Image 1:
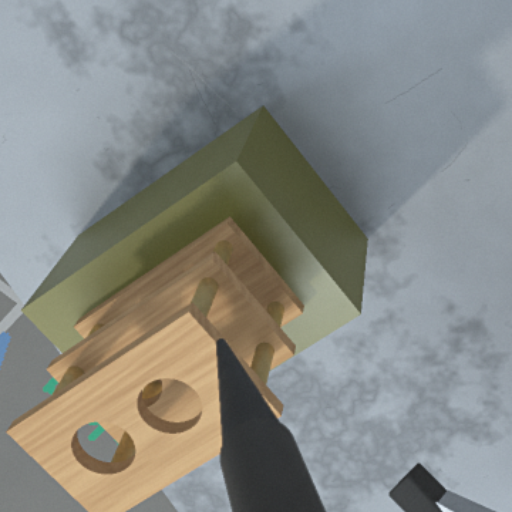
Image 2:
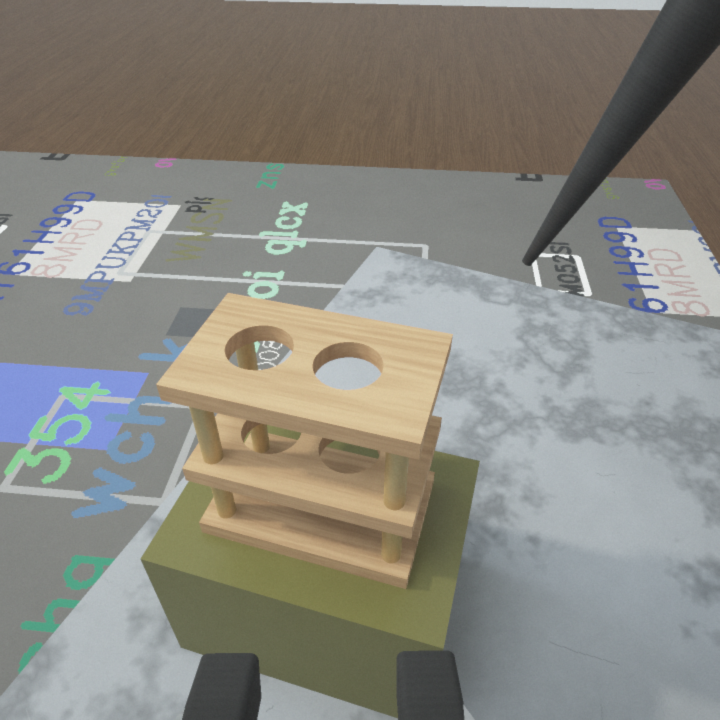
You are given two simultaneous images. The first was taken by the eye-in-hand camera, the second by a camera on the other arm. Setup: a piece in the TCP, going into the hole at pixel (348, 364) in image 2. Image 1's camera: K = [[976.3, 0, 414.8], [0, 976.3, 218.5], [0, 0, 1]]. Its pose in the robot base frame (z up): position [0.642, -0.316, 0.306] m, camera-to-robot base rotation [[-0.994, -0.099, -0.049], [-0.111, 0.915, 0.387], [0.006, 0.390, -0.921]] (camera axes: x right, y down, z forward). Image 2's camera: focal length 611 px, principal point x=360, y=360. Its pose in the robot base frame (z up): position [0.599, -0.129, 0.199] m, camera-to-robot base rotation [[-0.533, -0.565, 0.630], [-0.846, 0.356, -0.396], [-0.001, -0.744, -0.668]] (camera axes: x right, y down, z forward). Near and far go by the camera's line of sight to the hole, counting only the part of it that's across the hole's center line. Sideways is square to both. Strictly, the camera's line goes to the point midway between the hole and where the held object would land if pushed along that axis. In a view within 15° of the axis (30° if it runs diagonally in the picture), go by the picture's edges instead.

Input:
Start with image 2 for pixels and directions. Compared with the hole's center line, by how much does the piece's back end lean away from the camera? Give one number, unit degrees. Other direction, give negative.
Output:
-4

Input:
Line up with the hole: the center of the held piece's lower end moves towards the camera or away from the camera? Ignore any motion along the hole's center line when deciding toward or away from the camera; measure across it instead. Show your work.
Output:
Image 2: tip at x=526, y=262, hole at x=348, y=364
Image 1: tip at x=221, y=343, hole at x=169, y=406
Let g be the gap along the axis, d the offset away from image 2's camera, and s the offset to the right in image 2
s ≈ 34.5 mm
In image 2 it looks 19.6 mm out along the axis: 0.74 g + 0.66 d - 0.12 s = 19.6
In image 1 it looks 4.9 mm across the axis (right is positive): -0.92 d + 0.4 s = 4.9
Solving: g = 23.5 mm, d = 9.7 mm
Answer: towards

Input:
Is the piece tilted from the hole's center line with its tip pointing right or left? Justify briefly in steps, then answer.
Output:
Tip at x=526, y=262
30 mm back along its center line: x=621, y=126
If it were straight, that would be at x=559, y=107
The difference has a component of 62.8 px right
At about 6.32 px/mm, that's 62.8 / 6.32 = 9.9 mm
Its back end leans asin(9.9 / 30) = 19° that way, so its tip points left
Answer: left
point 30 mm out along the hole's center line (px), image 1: x=137, y=487
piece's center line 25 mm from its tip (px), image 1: x=236, y=388
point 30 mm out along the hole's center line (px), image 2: x=345, y=244
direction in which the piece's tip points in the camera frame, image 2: [-0.32, 0.62, 0.72]
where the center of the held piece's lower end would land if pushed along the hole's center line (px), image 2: x=507, y=351
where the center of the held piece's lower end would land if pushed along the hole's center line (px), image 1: x=239, y=290
